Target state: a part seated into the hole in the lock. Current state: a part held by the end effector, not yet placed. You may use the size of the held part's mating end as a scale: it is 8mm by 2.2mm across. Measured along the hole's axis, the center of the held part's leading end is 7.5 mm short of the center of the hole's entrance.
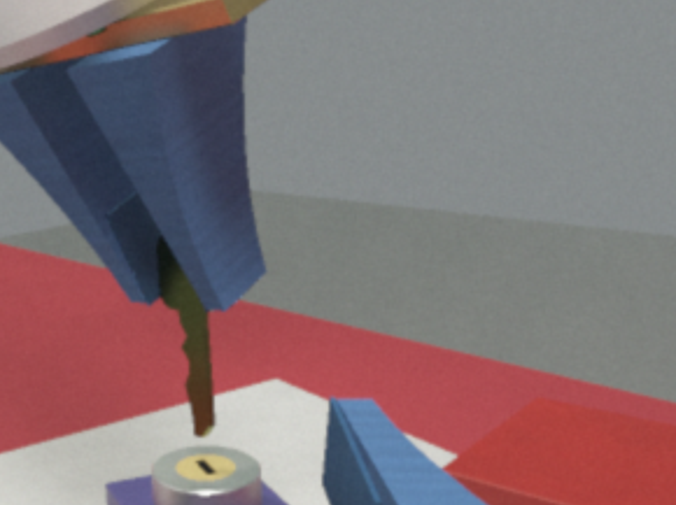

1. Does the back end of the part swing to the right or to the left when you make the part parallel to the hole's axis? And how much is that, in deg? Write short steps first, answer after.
Tip at (201, 436)
30 mm back along its center line: (192, 308)
If it were straight, that would be at (193, 312)
The difference has a component of 1.3 px to the left
At about 4.31 px/mm, that's 1.3 / 4.31 = 0.3 mm
Its back end leans asin(0.3 / 30) = 1° that way, so its tip points to the right
So: right, 1°
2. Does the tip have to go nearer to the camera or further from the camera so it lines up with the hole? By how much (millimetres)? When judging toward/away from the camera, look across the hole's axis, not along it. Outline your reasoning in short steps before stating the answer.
Tip at (201, 436), hole at (205, 467)
Gap along the axis ≈ 7.5 mm
Pushed straight in, it lands at (202, 466)
Its miss has a component of 0.8 px further from the camera
Scale that way ≈ 1.84 px/mm
Offset = 0.8 / 1.84 = 0.4 mm
So: nearer, 0.4 mm
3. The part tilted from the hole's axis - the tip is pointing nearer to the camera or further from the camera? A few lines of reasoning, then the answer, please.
If it were straight, the part would be seen about 67° from end-on
It's seen about 74° from end-on
Its back end leans 74 - 67 = 7° further from the camera, so its tip points nearer to the camera
So: nearer
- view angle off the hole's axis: 65°
